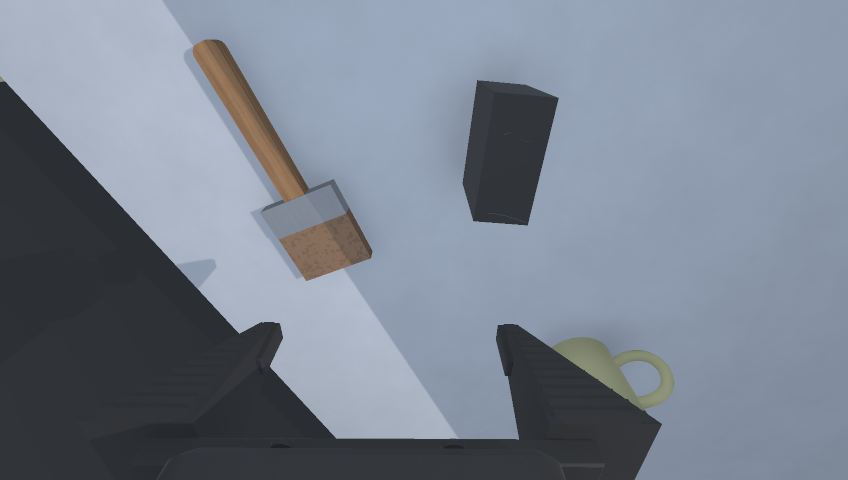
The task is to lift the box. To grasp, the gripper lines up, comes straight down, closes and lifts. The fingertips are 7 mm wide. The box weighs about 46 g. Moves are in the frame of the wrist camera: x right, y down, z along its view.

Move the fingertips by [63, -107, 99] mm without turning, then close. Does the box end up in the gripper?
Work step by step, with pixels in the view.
Open fingertips: [448, 112] and [567, 114]
Their height above the table: 47 mm
Way in: clear.
The fingers overlap it by 24 mm from their tips.
Width at the pads: 34 mm
Once gripped, the pads press on it head-on.
Weight: about 46 g
Center of mass: [501, 149], 25 mm horizontally from the middle of where it's gripped
The pads can hold that.
Answer: Yes

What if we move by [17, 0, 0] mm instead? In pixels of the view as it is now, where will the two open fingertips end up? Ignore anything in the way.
[331, 329] and [545, 331]

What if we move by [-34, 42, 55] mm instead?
[256, 389] and [404, 390]

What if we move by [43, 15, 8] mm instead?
[411, 367] and [612, 368]

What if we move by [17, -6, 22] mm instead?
[347, 300] and [528, 301]

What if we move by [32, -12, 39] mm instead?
[388, 280] and [550, 281]

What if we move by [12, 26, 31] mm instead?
[339, 373] and [511, 374]

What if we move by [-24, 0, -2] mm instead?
[207, 331] and [426, 333]
